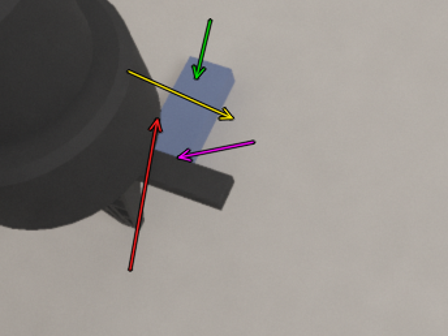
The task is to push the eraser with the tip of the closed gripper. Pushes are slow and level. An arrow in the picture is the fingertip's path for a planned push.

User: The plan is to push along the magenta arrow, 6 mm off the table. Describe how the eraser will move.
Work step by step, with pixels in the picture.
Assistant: The push goes from (253, 142) to (179, 157).
In the picture, it goes mostly left.
The center of mass is at (188, 116).
The push's line passes below the center of mass.
Pushing left, below the center of mass, turns it clockwise.
Answer: It slides, and turns clockwise by about 20° (seen from above).
